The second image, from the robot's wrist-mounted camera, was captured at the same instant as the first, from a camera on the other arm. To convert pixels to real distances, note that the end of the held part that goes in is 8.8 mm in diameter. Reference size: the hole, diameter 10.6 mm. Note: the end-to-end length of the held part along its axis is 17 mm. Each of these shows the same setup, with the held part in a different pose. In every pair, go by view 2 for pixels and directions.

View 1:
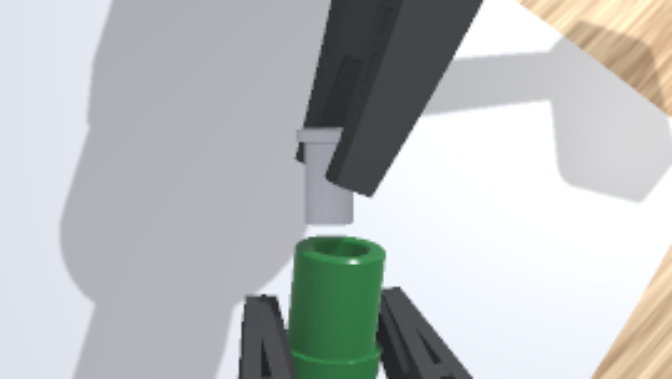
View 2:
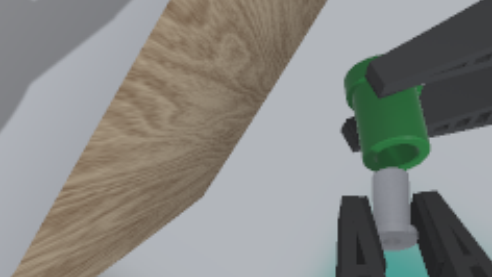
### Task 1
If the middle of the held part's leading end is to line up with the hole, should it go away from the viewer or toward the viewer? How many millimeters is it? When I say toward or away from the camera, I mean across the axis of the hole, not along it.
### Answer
Toward, 1.3 mm
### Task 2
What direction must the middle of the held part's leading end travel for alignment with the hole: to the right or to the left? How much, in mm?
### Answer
Right, 2.4 mm

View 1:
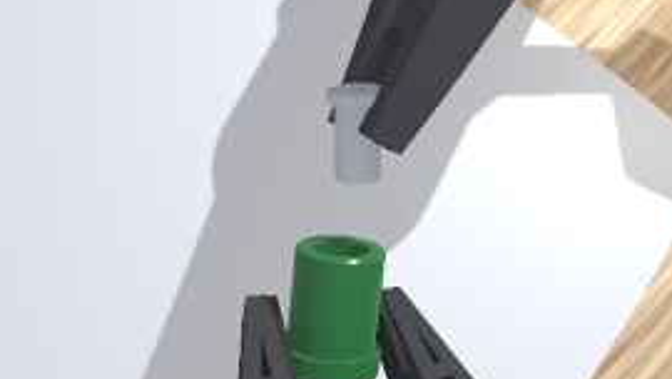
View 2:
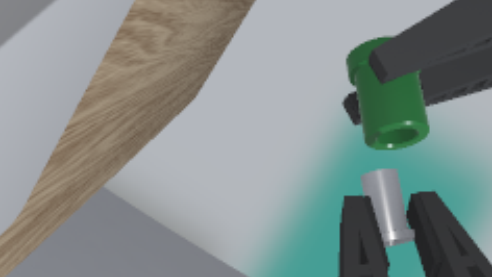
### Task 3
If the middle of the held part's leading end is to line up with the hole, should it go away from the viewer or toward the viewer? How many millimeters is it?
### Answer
Away, 7.5 mm
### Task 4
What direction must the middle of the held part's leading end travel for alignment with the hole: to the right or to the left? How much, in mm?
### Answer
Right, 5.9 mm
